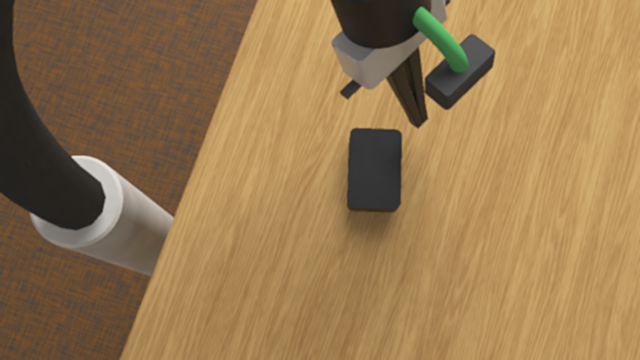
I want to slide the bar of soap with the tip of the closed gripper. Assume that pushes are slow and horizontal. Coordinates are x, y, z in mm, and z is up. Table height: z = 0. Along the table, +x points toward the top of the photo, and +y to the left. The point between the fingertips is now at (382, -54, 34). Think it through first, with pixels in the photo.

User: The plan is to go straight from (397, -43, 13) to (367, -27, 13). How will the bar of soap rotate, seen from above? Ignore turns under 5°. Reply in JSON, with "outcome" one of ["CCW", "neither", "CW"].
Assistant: Center of mass: (374, 170)
Path: (404, 112) to (388, 141)
The line of the push goes through the center of mass.
That leaves almost no lever to turn it.
Answer: {"outcome": "neither"}
